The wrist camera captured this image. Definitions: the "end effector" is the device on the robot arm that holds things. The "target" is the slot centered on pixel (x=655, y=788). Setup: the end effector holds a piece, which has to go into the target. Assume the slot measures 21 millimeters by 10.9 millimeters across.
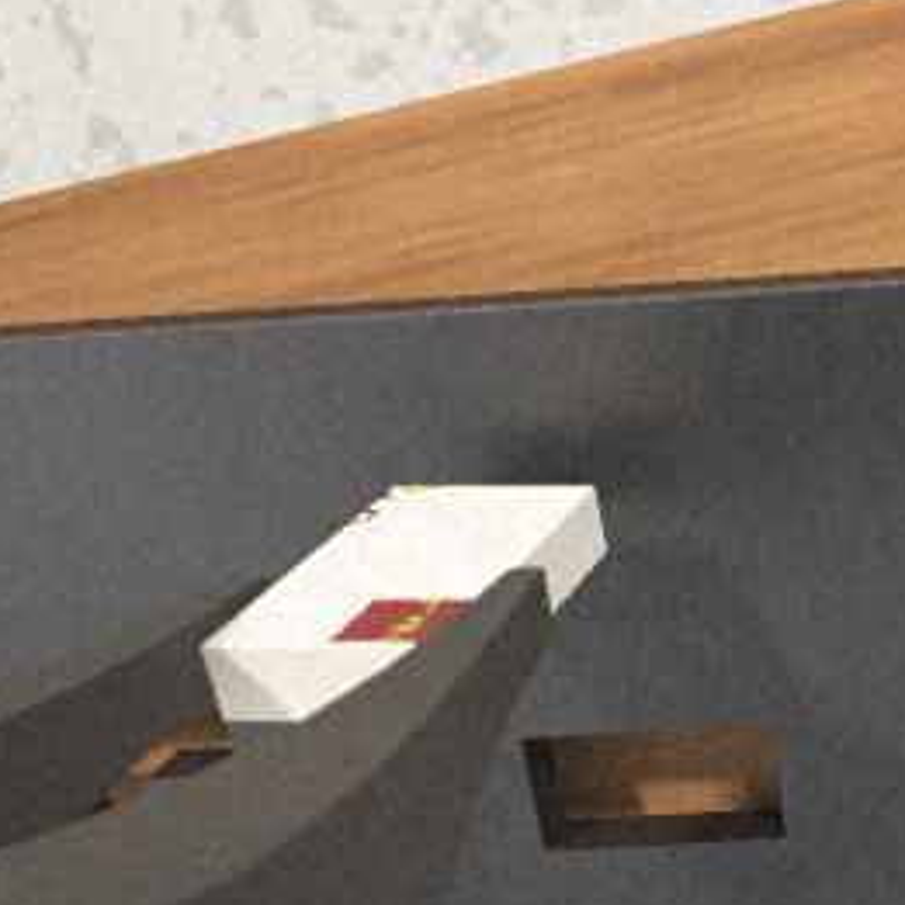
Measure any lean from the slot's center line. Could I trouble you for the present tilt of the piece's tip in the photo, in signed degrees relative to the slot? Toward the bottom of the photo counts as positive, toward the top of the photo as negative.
-6°
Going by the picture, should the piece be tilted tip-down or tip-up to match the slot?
tip-down
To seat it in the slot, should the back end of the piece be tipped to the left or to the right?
right
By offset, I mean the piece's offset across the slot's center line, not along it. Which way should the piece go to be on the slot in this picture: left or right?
right
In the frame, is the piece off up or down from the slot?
up
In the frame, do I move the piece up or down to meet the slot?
down
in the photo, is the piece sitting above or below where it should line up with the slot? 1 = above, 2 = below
1
